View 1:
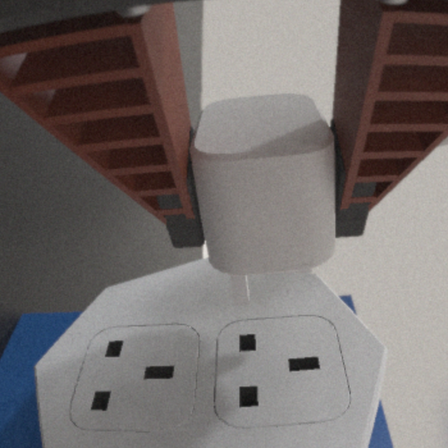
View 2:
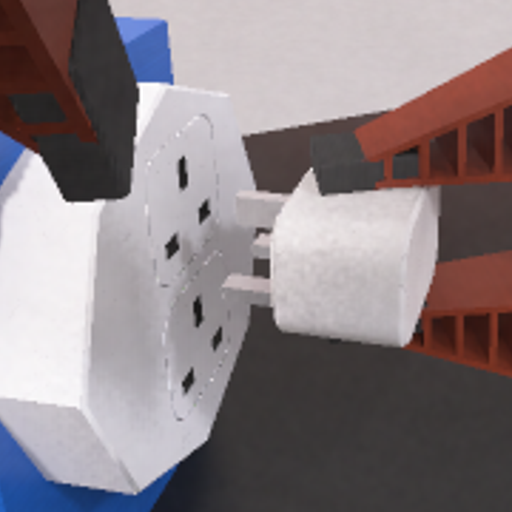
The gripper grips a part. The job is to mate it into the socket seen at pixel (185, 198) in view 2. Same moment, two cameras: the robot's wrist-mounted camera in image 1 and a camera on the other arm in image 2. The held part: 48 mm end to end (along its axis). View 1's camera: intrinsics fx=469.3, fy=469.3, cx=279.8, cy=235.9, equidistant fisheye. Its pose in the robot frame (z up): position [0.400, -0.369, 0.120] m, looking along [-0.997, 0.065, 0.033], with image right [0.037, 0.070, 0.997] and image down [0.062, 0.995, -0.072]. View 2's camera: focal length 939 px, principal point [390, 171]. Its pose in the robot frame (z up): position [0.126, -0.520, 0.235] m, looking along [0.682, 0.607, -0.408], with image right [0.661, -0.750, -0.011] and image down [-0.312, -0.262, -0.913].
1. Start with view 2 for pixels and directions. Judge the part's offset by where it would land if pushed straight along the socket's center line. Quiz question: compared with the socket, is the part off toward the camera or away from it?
Toward it
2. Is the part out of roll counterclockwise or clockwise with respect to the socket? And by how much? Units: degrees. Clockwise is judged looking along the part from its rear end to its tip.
counterclockwise, 0.3°
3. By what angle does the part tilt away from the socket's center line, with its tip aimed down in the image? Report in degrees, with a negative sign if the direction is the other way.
-1.1
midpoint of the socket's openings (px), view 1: [279, 365]
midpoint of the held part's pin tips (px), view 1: [273, 272]
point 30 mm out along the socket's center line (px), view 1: [274, 289]
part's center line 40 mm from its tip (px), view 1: [262, 148]
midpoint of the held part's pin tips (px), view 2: [239, 233]
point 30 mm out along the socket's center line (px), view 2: [288, 207]
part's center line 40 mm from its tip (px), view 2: [390, 251]
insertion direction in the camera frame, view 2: [-0.98, -0.08, 0.20]
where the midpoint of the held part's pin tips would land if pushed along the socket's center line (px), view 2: [158, 225]
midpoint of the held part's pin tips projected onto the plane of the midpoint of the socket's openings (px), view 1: [276, 326]
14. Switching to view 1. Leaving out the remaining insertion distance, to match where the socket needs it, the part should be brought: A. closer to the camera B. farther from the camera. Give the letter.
A
